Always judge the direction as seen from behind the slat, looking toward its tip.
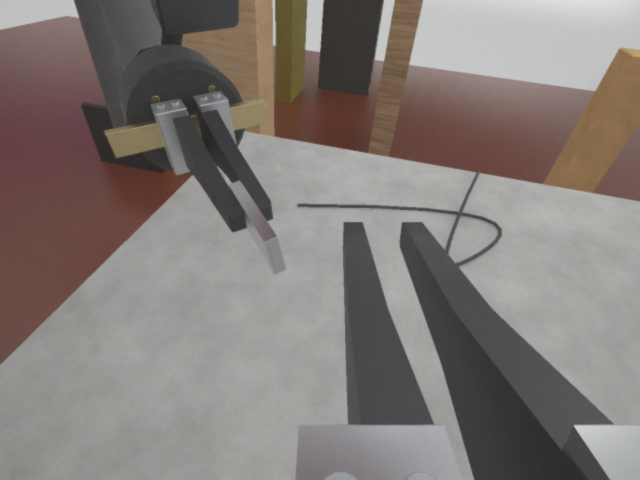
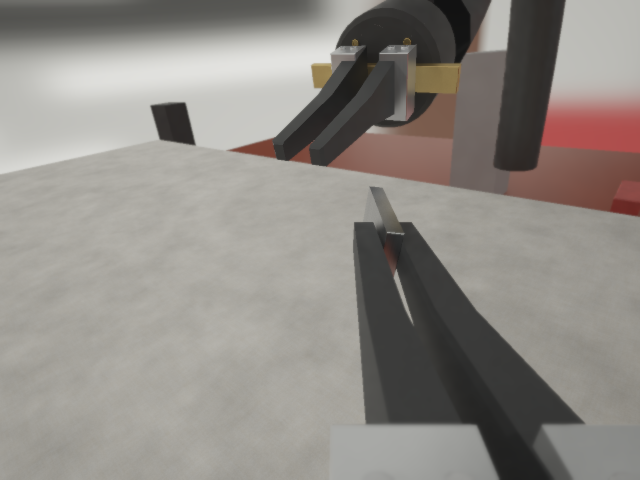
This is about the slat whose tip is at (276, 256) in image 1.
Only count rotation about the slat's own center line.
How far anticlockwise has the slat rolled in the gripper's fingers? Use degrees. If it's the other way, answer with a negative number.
-6
